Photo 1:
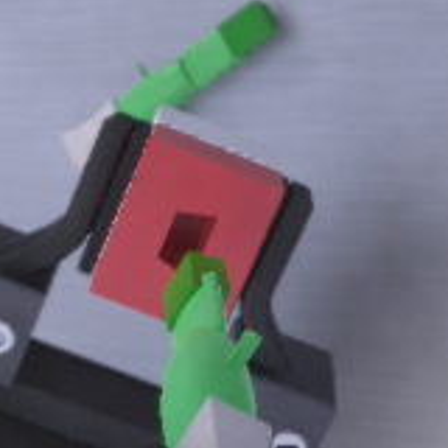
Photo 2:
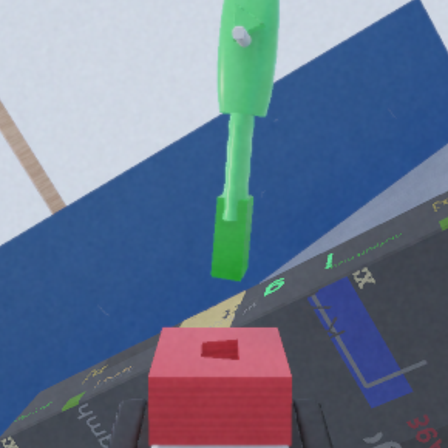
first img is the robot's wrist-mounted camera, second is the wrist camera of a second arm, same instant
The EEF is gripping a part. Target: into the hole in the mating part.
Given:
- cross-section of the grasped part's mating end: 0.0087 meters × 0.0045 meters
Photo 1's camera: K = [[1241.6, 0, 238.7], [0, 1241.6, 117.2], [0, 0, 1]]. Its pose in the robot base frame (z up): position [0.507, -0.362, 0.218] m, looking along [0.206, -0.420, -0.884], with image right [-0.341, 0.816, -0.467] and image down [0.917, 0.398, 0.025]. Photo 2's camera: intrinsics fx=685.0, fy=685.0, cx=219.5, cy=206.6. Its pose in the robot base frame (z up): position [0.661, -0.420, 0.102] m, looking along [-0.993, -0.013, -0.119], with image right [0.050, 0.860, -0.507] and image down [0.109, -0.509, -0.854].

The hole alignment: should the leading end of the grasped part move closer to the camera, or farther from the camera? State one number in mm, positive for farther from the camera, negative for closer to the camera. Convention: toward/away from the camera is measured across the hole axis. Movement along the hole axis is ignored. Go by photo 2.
0.4
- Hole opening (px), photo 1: (185, 241)
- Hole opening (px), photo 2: (220, 349)
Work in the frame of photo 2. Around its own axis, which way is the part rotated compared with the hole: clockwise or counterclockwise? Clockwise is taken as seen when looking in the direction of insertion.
Clockwise
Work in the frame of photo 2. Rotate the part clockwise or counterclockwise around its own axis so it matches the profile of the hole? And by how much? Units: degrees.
8° counterclockwise
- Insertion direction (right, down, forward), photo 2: [0.00, 0.99, 0.11]
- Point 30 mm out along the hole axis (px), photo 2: (220, 151)
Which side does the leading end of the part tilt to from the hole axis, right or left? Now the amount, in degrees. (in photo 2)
5° left
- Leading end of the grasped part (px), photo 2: (229, 274)
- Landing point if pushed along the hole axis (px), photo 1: (193, 248)
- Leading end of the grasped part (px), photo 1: (191, 277)
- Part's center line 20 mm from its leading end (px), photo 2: (240, 140)
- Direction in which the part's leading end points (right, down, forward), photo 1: [-0.09, -0.25, 0.96]
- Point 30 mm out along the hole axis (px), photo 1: (177, 326)
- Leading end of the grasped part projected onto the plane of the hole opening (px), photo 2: (229, 350)
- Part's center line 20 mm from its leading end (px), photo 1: (200, 344)
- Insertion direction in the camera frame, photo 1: [-0.01, -0.22, 0.97]
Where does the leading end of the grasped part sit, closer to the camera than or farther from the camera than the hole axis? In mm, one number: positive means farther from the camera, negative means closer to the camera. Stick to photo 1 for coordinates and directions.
0.8
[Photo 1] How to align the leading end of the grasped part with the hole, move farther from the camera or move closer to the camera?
Closer
